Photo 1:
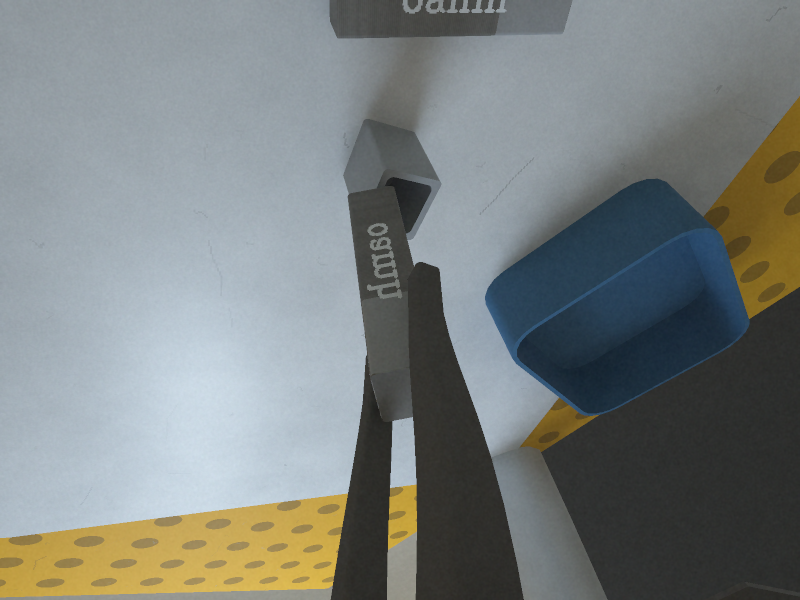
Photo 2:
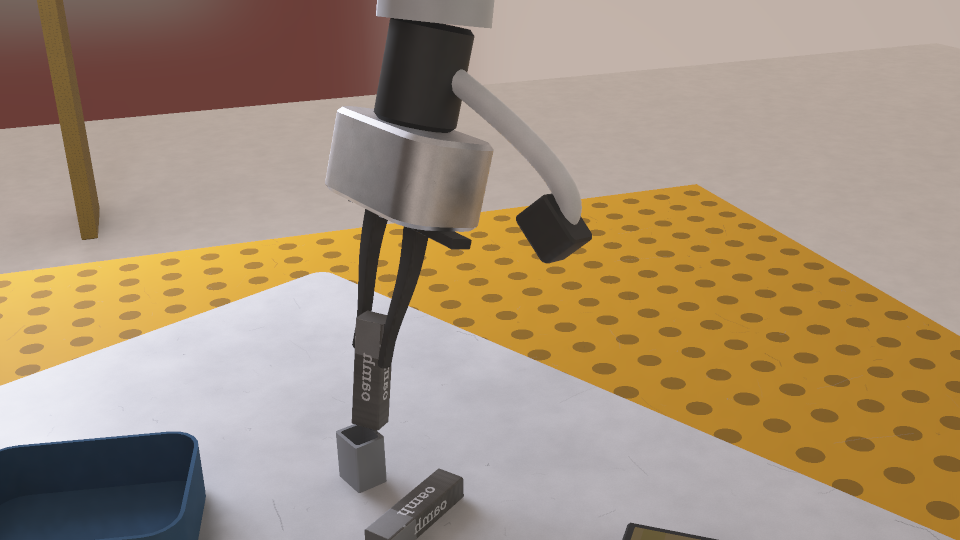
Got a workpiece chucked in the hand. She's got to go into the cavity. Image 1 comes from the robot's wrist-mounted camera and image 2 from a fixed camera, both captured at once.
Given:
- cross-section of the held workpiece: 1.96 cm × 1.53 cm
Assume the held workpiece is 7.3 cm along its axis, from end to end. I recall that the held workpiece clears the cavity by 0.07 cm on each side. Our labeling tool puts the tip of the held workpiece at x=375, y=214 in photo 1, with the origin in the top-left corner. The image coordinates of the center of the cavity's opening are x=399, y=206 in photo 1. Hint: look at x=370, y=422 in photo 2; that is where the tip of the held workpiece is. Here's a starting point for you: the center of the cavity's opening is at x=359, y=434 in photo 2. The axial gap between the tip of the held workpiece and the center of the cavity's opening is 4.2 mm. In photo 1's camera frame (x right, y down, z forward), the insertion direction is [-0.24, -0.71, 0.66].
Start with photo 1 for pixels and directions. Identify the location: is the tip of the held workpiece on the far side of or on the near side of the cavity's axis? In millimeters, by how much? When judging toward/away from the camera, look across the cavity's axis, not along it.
4.2 mm to the near side
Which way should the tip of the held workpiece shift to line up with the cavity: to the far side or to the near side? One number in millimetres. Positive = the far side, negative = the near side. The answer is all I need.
4.2
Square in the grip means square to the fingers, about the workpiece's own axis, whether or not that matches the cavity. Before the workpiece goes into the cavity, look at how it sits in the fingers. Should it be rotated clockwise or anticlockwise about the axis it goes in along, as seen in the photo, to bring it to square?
It should be rotated clockwise.
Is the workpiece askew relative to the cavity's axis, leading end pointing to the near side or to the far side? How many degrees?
4.7 degrees to the far side
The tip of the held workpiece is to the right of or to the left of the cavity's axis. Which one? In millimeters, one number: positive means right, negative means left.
-8.6
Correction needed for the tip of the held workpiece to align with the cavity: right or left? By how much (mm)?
8.6 mm right
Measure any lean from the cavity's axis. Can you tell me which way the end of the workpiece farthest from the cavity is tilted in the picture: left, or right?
Left
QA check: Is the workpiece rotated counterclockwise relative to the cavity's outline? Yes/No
Yes
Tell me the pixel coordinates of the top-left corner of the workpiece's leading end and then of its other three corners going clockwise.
x=346, y=193, x=394, y=184, x=401, y=233, x=357, y=241
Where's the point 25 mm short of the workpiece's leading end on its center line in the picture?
x=384, y=262
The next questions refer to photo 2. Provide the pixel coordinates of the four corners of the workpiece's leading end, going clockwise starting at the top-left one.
x=350, y=423, x=362, y=413, x=389, y=421, x=377, y=431
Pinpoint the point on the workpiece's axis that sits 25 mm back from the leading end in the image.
x=371, y=387
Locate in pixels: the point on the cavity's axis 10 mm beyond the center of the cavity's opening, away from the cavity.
x=358, y=420
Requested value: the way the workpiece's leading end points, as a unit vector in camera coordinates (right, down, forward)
[-0.08, 0.94, 0.33]
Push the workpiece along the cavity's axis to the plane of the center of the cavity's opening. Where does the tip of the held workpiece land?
x=370, y=428
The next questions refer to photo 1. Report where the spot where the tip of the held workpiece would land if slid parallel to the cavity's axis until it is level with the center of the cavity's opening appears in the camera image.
x=372, y=206
